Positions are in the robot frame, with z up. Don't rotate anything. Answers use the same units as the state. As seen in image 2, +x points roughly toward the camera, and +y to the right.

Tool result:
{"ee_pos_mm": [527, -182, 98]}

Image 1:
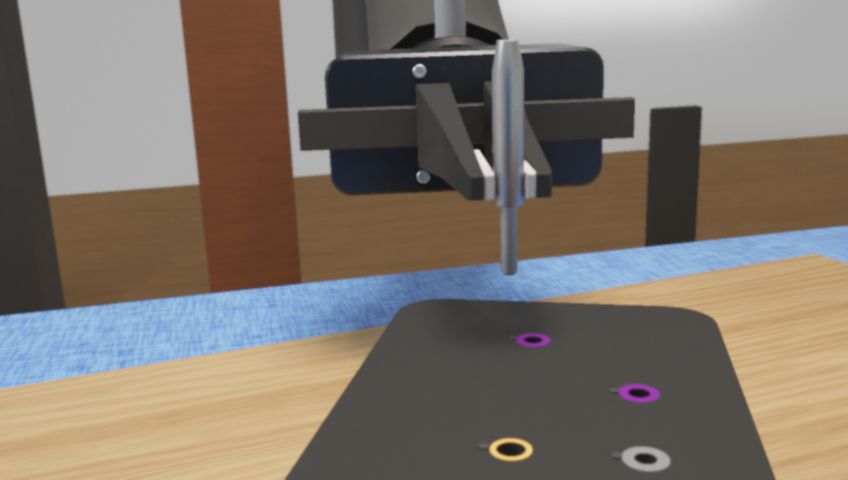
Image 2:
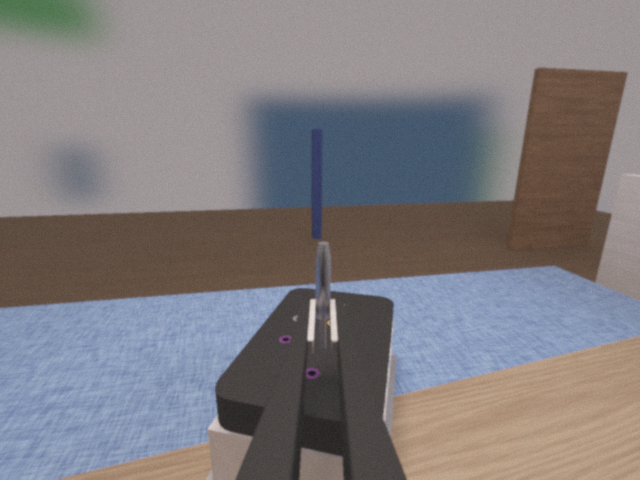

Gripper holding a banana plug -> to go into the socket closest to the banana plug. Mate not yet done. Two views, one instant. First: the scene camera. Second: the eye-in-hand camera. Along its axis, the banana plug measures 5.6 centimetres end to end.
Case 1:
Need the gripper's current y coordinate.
-182 mm
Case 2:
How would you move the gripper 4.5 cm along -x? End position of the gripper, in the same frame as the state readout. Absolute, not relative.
[482, -182, 98]
